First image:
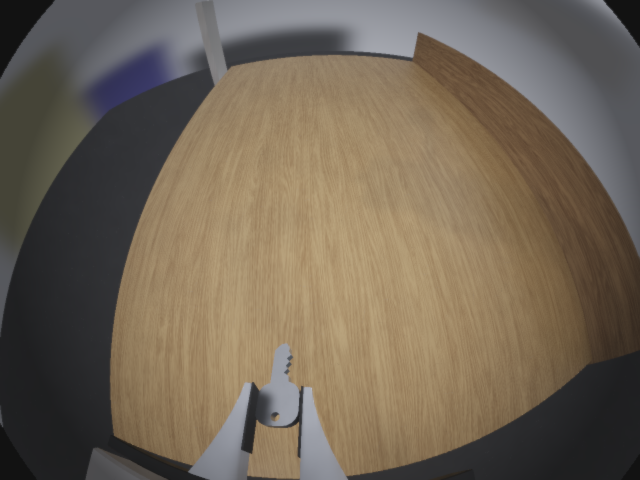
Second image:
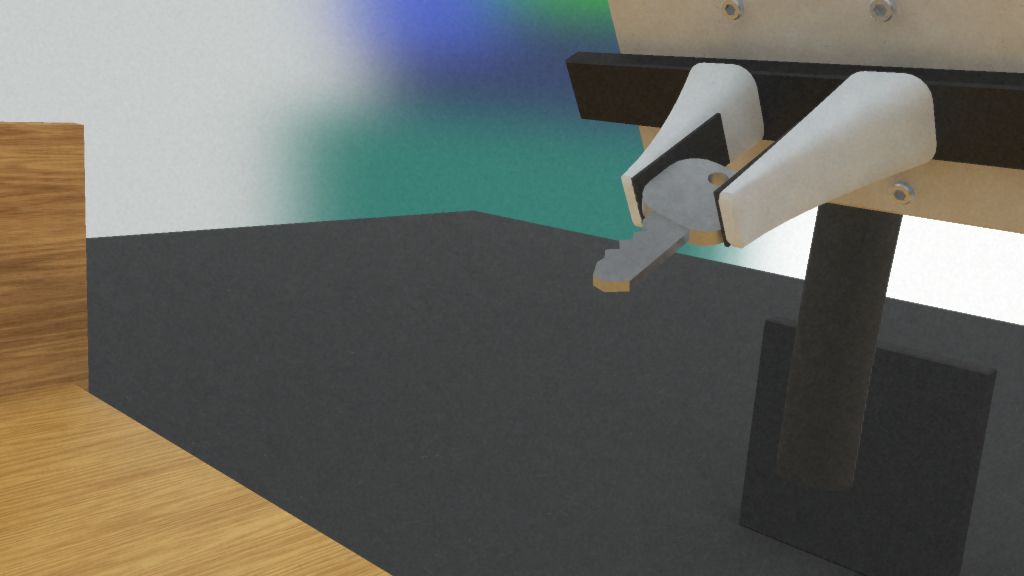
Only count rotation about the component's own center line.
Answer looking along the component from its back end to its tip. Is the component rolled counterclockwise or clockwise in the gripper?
Counterclockwise
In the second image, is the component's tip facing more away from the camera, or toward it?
Toward
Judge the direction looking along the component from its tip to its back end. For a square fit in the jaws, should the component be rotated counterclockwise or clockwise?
Counterclockwise
